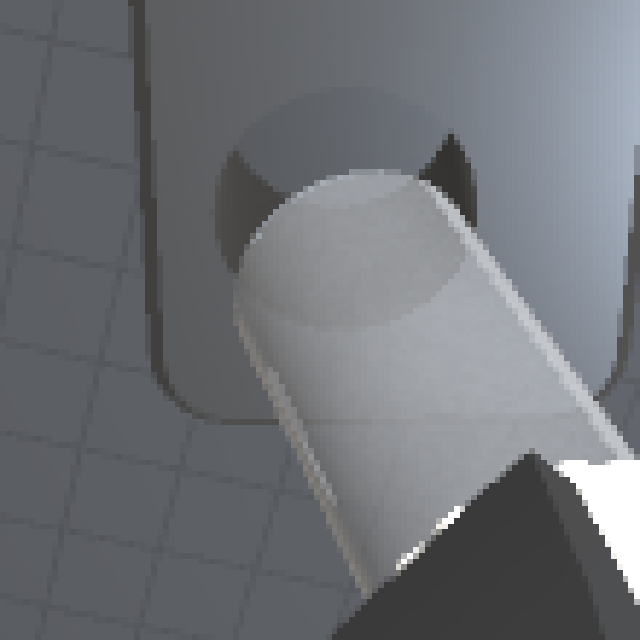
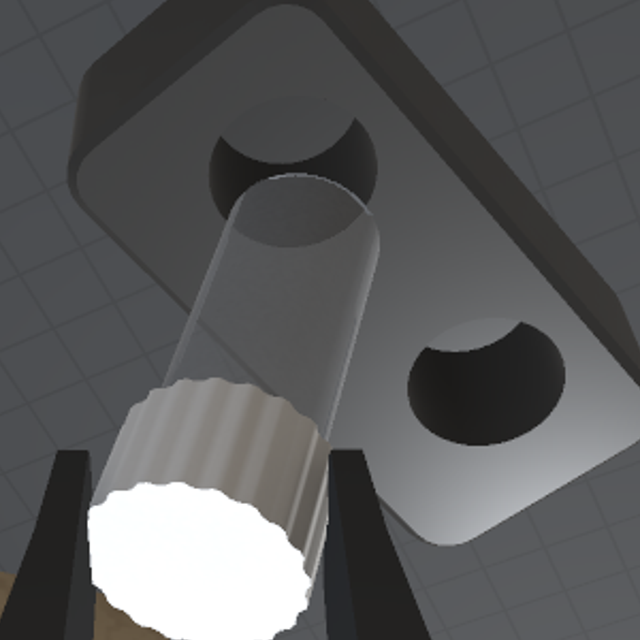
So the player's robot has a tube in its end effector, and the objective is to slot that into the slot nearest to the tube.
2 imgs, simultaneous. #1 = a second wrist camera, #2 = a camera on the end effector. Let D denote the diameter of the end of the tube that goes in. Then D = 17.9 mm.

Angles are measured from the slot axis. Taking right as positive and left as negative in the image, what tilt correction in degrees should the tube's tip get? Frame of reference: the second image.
-15°
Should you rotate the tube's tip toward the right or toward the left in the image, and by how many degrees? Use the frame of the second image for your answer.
Toward the left, 15°
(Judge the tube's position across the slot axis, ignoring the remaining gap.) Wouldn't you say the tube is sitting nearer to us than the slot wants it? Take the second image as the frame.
No
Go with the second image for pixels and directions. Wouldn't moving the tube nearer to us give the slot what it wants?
Yes
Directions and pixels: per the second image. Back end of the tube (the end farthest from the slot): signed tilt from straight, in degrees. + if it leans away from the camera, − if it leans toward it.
5°
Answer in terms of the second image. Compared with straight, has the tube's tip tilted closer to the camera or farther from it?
Closer to the camera.
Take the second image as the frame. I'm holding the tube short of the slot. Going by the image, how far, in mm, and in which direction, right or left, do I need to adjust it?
0.6 mm, left
